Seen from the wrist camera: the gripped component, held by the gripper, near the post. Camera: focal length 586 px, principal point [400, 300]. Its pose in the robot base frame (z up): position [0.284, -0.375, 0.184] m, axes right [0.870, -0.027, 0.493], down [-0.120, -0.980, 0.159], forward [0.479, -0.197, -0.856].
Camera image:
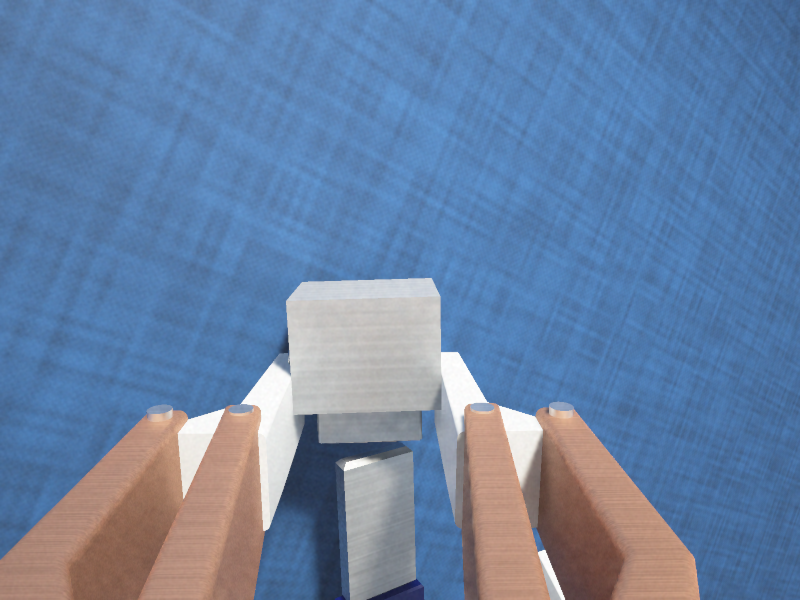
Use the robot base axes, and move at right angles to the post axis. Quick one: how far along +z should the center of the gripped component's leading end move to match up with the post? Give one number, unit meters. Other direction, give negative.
-0.002
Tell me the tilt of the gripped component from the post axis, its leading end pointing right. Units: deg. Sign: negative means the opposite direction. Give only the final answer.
0
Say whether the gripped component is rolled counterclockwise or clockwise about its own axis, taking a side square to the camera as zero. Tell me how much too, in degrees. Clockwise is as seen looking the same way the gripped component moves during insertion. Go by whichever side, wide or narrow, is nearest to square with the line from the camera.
clockwise, 2 deg
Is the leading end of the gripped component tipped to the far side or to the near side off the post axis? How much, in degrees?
0 deg
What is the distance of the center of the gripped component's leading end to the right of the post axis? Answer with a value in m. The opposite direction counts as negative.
-0.001
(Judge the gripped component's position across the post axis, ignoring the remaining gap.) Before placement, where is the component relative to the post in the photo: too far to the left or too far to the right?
It's too far to the left.
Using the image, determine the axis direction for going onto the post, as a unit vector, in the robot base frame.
[0.00, -1.00, 0.00]
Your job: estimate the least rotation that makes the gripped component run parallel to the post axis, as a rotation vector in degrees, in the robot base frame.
[0, 0, 0]
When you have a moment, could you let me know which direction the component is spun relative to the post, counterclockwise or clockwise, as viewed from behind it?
Clockwise
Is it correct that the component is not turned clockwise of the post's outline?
No
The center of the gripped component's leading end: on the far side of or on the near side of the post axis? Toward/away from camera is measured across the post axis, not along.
near side
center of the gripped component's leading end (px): [370, 433]
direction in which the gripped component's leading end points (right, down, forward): [0.03, 0.98, 0.20]
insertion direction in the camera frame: [0.03, 0.98, 0.20]
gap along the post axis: 0.006 m
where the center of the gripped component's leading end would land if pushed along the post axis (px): [371, 455]
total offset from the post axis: 0.002 m
